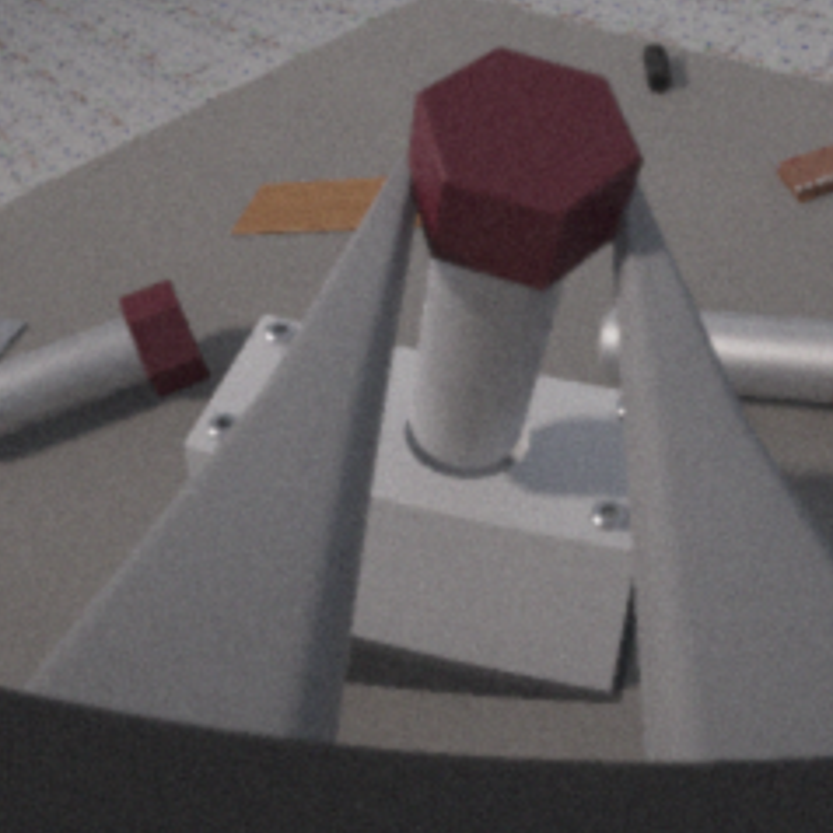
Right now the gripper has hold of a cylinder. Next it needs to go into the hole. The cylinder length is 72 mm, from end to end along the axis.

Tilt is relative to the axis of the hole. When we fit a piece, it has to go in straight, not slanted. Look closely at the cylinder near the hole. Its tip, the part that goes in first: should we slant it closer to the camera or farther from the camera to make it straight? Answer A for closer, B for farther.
A

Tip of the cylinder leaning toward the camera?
No

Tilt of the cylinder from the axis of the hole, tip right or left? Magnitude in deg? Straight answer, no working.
left, 5 deg

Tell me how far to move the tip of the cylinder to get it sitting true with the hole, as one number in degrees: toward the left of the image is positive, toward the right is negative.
-5°

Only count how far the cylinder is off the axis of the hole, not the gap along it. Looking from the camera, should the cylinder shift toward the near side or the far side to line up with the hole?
Far side
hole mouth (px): (467, 433)
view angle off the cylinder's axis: 31 deg
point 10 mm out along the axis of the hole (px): (468, 393)

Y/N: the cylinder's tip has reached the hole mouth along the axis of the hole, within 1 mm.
no
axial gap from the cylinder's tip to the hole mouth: 8.5 mm
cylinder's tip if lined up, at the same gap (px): (468, 399)
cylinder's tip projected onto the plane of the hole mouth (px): (463, 459)
